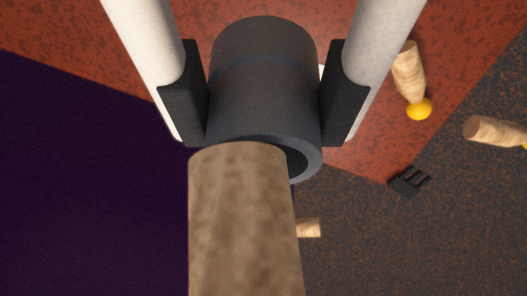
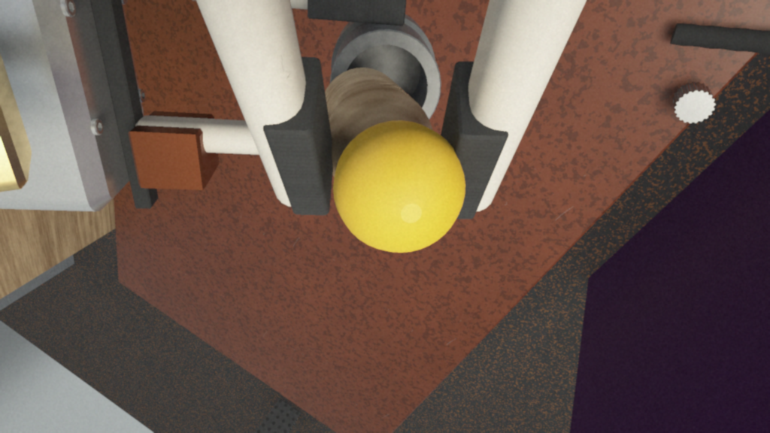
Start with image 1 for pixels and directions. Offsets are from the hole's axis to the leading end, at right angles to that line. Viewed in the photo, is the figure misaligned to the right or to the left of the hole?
Left
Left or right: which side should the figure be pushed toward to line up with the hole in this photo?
right
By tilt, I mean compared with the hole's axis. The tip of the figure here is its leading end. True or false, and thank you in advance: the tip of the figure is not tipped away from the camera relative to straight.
True
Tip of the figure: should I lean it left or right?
Right.
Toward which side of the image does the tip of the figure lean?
Left
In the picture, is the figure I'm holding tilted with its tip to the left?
Yes
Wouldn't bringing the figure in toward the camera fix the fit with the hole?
No
